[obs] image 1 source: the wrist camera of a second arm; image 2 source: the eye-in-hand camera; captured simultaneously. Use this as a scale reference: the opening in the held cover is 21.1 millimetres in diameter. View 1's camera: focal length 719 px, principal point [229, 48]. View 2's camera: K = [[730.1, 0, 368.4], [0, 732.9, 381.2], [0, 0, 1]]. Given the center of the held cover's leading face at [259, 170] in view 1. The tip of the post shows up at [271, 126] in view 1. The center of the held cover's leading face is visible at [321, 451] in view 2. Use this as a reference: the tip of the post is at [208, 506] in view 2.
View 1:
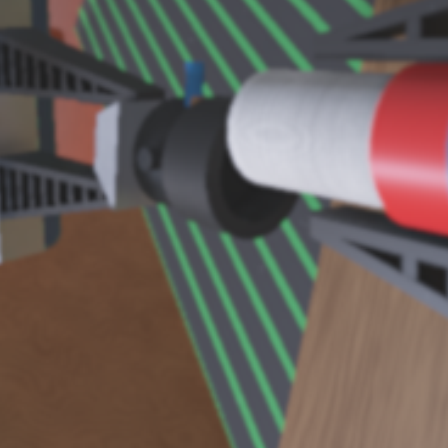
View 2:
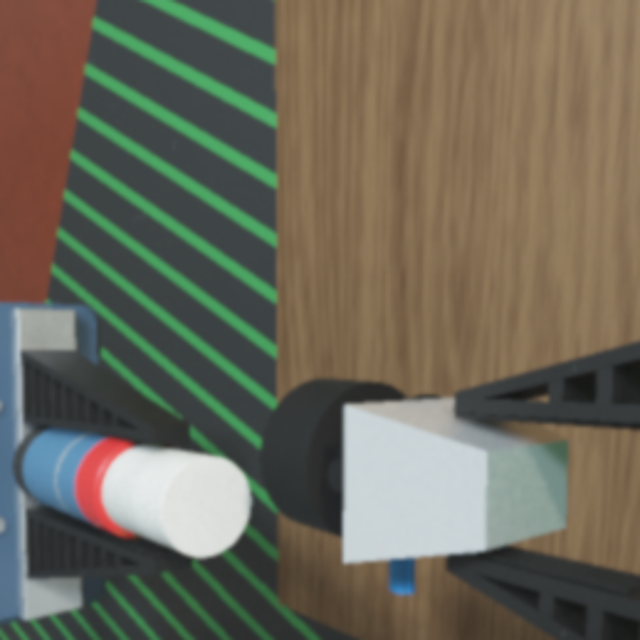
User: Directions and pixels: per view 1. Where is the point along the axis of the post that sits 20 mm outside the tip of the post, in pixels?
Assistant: [198, 118]
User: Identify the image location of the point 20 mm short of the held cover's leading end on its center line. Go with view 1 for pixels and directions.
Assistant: [198, 155]
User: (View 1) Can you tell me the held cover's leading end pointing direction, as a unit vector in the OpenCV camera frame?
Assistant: [0.66, 0.03, -0.75]
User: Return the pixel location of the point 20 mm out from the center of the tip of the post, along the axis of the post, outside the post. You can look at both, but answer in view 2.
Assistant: [264, 522]
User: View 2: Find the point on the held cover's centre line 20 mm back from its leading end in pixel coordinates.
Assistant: [393, 465]
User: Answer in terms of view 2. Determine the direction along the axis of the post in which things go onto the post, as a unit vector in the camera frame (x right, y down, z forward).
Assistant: [-0.66, -0.01, 0.75]
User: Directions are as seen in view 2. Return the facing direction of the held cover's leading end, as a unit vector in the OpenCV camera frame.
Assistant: [-0.66, -0.05, 0.75]
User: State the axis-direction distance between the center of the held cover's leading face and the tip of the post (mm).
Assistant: 17.8
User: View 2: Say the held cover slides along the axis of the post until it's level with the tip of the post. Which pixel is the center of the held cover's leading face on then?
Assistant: [269, 444]
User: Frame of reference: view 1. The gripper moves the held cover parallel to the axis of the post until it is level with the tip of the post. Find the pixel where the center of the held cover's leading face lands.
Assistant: [326, 182]
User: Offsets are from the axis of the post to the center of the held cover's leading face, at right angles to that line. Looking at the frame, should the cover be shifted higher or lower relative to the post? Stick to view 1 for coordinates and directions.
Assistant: Higher
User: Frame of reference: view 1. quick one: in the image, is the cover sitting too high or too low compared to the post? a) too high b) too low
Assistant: b
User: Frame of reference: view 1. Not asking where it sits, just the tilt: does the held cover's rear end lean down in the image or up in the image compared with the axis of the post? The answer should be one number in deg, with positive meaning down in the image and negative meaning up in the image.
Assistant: -2
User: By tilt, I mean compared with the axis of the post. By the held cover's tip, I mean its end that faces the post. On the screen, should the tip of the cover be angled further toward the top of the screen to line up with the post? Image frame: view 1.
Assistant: Yes
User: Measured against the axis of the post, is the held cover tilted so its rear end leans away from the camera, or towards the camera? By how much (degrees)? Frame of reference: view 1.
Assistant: 0°
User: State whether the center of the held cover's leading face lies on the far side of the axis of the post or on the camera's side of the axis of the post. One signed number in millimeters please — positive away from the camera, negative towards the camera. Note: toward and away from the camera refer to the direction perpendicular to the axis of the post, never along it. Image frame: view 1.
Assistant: 16.3
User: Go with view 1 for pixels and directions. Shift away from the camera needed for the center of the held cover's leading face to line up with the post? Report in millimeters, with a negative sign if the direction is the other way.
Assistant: -16.3
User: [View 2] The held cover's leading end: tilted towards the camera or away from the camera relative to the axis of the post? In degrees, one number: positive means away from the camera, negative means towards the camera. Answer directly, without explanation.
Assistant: -1
